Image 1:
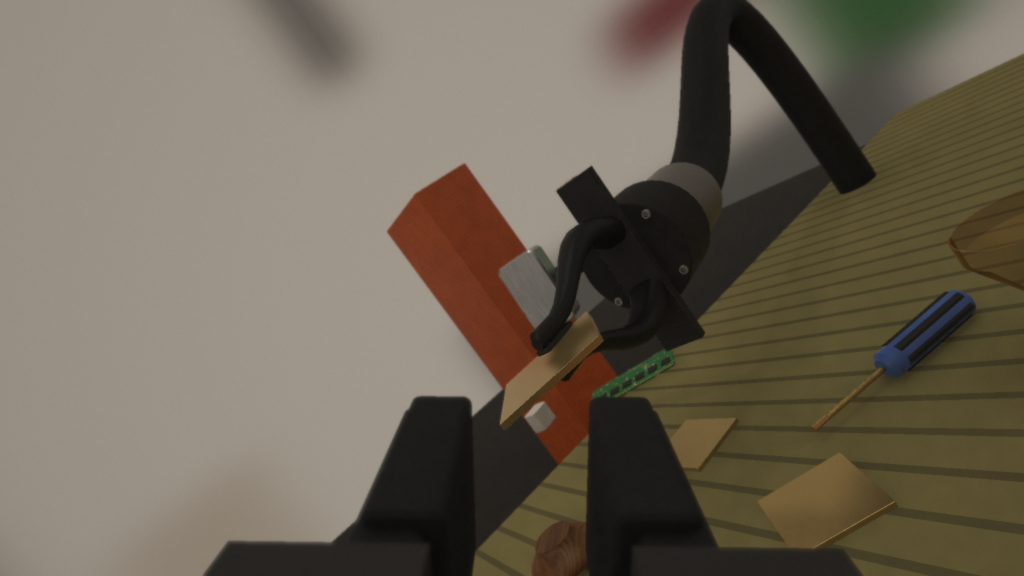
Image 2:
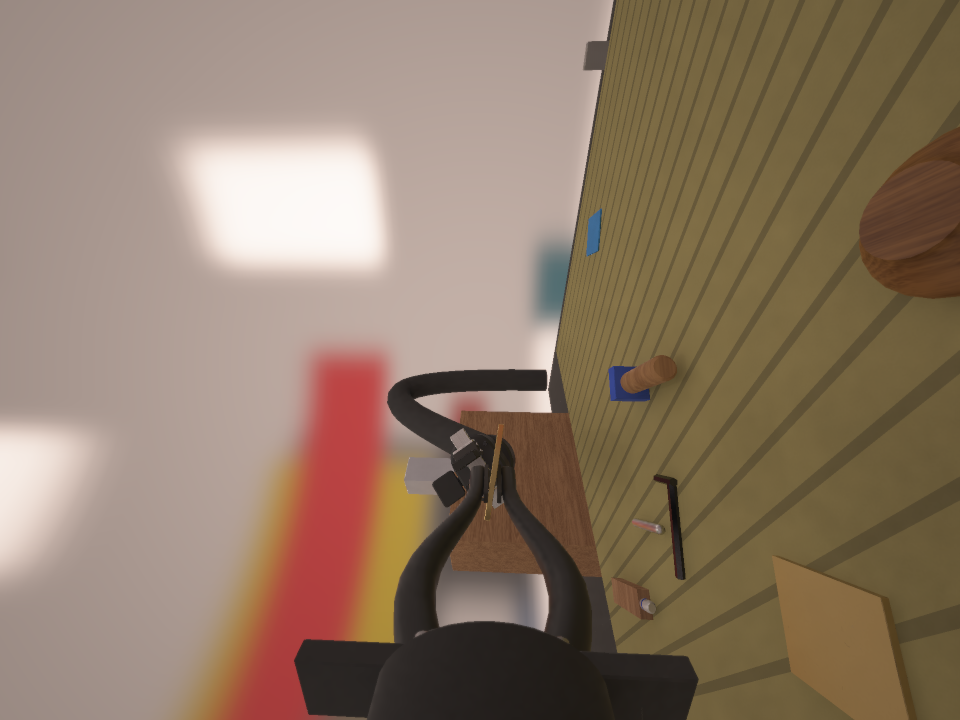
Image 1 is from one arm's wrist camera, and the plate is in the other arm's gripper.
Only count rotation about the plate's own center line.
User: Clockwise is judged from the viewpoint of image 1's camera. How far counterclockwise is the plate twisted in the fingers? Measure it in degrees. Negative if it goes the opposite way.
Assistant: +8

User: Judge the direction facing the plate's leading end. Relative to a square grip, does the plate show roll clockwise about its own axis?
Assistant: no

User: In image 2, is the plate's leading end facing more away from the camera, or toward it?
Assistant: away
